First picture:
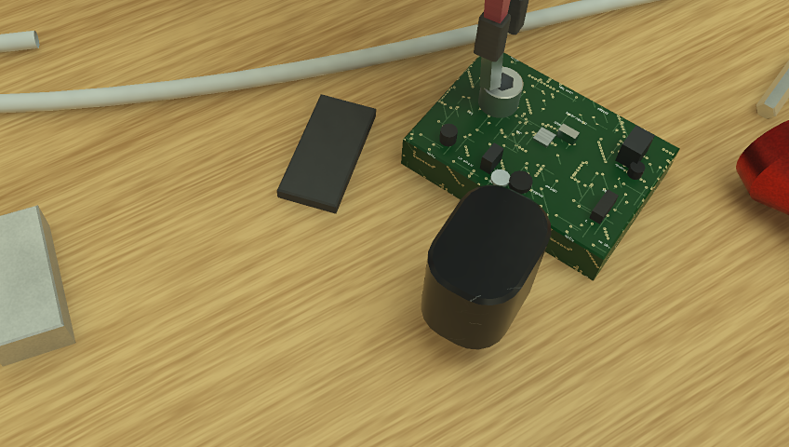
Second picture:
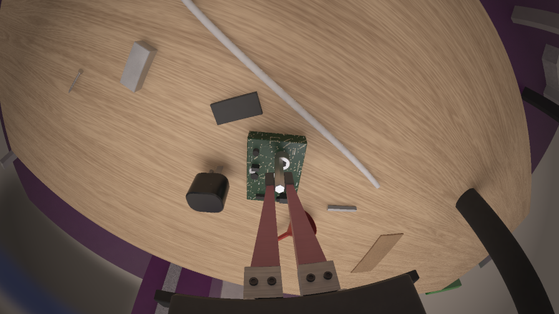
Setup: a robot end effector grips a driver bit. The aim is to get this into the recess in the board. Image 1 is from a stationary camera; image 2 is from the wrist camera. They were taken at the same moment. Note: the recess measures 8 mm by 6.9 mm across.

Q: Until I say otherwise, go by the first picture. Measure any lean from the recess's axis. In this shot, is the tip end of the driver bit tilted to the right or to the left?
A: It's tilted to the right.
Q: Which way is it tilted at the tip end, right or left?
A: right
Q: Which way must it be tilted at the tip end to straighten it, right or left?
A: left
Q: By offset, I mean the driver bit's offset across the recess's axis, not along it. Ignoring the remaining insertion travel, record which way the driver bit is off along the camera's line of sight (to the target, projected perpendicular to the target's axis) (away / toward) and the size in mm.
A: Toward, 2.0 mm
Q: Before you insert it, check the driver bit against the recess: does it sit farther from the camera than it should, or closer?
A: Closer
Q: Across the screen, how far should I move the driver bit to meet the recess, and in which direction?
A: 3.9 mm to the right
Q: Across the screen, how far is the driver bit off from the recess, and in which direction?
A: 3.9 mm to the left
